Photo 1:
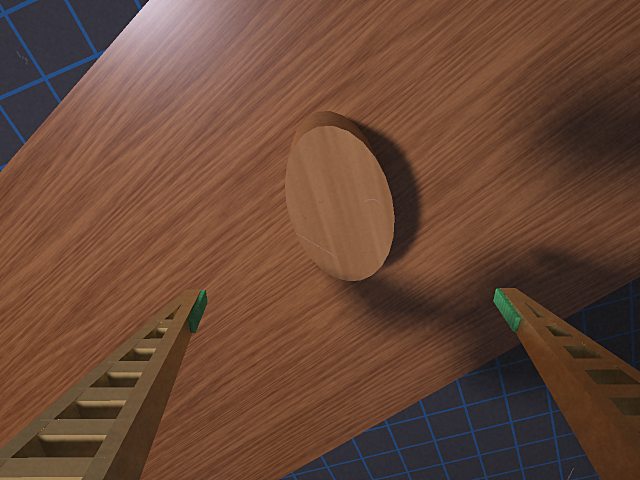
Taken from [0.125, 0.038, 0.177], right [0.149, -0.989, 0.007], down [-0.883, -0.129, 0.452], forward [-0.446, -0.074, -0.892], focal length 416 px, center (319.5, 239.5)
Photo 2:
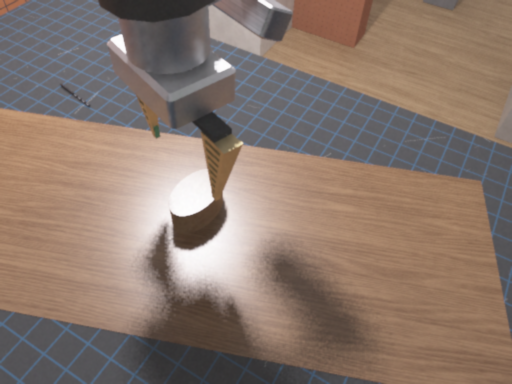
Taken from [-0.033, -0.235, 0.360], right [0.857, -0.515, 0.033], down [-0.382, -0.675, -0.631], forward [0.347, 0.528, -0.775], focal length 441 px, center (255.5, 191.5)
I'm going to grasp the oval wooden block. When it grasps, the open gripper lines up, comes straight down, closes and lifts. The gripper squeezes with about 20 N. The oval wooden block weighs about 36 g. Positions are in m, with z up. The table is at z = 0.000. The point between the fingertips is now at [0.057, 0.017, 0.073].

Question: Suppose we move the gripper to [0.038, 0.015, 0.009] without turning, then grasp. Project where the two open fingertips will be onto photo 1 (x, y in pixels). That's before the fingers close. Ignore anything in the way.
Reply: [243, 250] and [430, 249]

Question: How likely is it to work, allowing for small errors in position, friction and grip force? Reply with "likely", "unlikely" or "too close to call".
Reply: unlikely

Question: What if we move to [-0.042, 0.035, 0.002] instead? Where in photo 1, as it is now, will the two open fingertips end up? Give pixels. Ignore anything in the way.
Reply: [200, 364] and [355, 363]

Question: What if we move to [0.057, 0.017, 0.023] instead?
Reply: [236, 225] and [447, 224]
